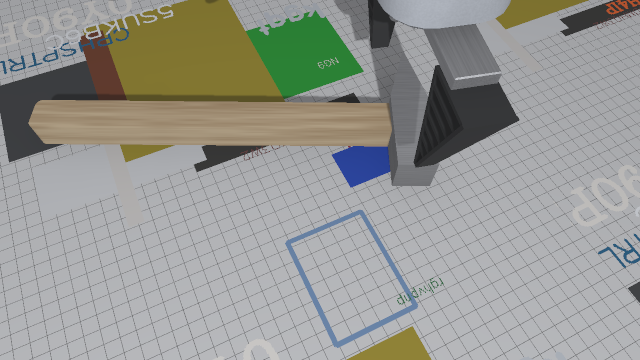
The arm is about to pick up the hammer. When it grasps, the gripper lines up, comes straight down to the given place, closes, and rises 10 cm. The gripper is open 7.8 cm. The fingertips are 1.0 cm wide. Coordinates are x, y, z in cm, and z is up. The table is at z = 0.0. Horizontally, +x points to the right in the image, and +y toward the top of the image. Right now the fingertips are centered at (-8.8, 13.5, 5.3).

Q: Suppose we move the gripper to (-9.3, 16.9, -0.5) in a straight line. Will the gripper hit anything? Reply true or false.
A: true
